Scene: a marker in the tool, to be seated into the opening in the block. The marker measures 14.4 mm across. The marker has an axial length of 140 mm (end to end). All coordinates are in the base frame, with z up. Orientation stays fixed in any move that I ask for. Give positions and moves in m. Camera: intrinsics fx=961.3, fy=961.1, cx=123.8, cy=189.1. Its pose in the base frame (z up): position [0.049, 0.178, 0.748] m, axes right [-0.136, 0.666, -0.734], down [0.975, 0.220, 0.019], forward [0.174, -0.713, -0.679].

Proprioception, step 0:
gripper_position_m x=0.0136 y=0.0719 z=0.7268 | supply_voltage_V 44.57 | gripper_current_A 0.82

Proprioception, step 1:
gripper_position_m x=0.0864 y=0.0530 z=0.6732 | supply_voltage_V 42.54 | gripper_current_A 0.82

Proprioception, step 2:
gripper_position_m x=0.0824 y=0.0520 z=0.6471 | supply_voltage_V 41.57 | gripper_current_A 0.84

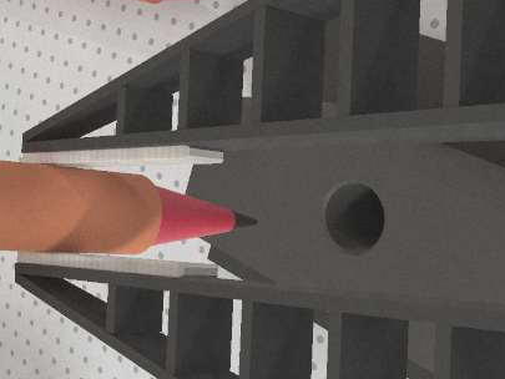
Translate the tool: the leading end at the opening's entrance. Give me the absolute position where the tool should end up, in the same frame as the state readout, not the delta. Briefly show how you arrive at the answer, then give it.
Now at x=0.0824 y=0.0520 z=0.6471
Move by x=-0.0014 y=0.0057 z=-0.0253
x: 0.0824 - 0.0014 = 0.0810
y: 0.0520 + 0.0057 = 0.0577
z: 0.6471 - 0.0253 = 0.6218
Answer: x=0.0810 y=0.0577 z=0.6218

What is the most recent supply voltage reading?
41.57 V

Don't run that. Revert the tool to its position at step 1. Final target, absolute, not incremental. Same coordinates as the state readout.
x=0.0864 y=0.0530 z=0.6732
